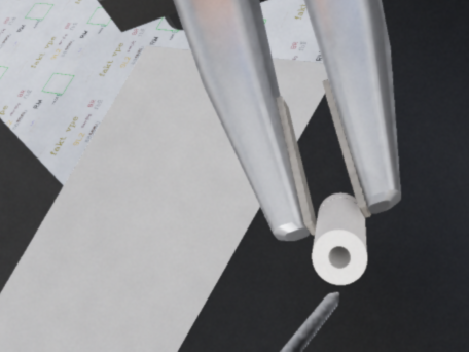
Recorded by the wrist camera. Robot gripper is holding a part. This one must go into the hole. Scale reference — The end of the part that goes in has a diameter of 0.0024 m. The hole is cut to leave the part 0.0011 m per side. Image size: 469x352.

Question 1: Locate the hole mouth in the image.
(339, 257)

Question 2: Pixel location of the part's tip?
(337, 293)

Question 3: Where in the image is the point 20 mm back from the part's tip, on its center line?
(301, 339)

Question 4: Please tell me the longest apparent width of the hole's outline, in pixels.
23 px

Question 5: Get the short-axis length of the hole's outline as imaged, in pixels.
22 px

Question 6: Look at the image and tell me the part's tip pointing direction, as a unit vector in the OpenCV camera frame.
[0.36, 0.04, 0.93]

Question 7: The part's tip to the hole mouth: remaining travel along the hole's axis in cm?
1.5 cm

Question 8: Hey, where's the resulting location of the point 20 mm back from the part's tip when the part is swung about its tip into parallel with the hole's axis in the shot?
(335, 346)

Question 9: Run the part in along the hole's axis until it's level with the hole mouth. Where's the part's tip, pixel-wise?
(339, 262)

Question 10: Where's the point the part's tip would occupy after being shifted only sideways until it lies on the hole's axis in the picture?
(338, 287)

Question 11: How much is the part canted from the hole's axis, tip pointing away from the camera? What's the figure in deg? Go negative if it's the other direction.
1

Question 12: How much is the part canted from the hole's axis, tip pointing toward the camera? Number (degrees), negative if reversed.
-1

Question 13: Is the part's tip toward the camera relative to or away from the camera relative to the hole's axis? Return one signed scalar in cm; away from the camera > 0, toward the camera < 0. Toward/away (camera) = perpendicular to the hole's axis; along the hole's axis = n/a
0.1

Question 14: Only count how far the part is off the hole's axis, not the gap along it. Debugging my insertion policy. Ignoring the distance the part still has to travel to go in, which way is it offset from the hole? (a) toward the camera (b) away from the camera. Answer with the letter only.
b

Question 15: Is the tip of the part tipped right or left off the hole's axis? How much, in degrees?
right, 15°

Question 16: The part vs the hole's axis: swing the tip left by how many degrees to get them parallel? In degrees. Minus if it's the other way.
15

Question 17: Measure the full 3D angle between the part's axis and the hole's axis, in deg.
16°
